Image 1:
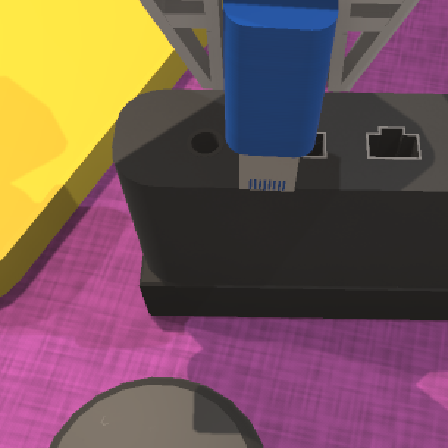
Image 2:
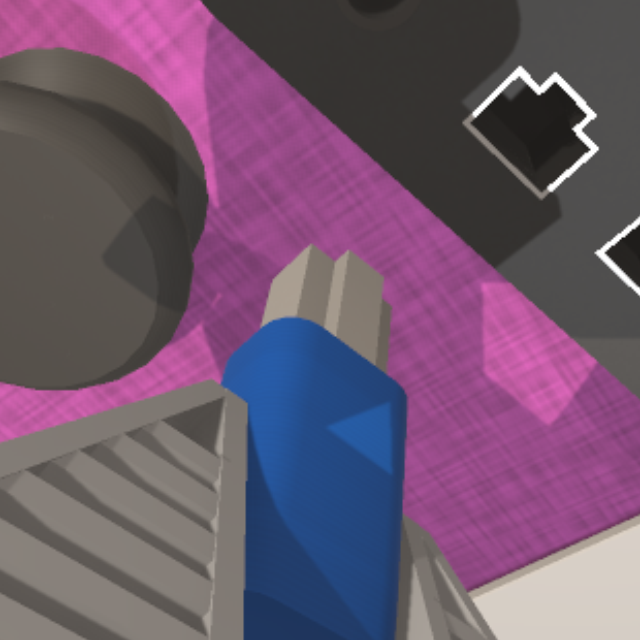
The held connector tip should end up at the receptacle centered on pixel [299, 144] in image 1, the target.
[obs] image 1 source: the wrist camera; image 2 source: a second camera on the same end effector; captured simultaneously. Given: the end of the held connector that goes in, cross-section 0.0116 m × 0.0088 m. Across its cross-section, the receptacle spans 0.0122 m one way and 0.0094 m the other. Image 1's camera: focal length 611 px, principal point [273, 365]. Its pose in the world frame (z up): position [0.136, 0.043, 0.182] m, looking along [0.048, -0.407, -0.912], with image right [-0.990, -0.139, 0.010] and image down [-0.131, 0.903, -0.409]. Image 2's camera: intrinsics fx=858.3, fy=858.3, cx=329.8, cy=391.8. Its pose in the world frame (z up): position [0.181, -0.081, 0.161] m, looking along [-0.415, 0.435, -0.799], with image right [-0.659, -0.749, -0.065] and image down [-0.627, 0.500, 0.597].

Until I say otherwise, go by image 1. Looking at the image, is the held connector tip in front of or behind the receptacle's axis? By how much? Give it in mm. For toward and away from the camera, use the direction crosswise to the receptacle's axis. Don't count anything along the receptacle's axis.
24 mm in front
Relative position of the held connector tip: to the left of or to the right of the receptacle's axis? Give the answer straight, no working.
Left
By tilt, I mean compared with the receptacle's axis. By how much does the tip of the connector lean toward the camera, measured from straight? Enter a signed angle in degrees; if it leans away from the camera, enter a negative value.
-6°
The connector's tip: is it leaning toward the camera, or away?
away
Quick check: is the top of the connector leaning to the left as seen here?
No.
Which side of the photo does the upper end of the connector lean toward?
The right.
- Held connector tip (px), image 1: [266, 178]
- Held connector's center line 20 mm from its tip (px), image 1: [272, 112]
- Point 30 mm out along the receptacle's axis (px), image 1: [306, 36]
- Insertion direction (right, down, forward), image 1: [-0.01, 0.41, 0.91]
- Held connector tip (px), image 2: [332, 291]
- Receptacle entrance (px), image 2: [530, 136]
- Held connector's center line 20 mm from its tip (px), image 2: [311, 421]
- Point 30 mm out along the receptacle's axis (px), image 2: [573, 262]
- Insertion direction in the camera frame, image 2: [0.07, -0.60, 0.80]
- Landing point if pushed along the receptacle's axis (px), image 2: [340, 232]
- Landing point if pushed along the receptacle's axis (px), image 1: [266, 220]
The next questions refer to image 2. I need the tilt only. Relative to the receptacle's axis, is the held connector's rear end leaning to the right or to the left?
Left
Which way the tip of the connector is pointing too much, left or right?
It points too much to the right.
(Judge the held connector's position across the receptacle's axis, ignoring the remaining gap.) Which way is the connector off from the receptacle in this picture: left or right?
left
